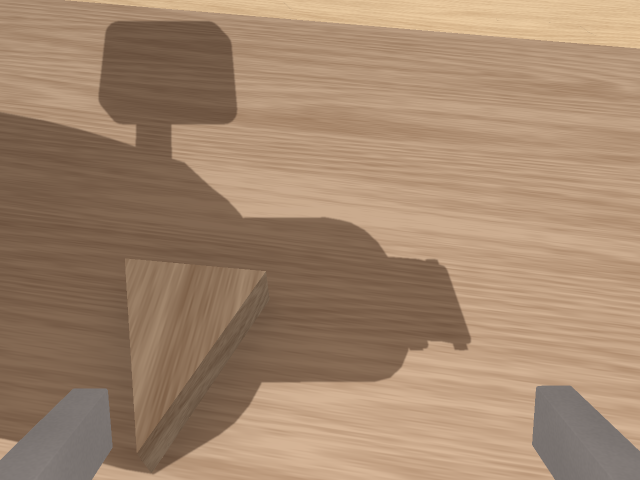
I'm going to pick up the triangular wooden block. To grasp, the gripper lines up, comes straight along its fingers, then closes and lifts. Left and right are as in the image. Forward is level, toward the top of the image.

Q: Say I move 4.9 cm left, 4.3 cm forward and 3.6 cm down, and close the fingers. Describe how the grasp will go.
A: It's held firmly, and lifts cleanly.

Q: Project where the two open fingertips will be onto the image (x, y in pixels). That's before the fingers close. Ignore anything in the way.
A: (23, 337) and (330, 335)

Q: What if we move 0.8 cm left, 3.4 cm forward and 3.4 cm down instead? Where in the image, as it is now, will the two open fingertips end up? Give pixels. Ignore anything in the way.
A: (138, 357) and (456, 355)

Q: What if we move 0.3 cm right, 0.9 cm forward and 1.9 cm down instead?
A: (148, 412) and (519, 410)

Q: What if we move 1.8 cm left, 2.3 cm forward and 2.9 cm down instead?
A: (93, 384) and (431, 382)
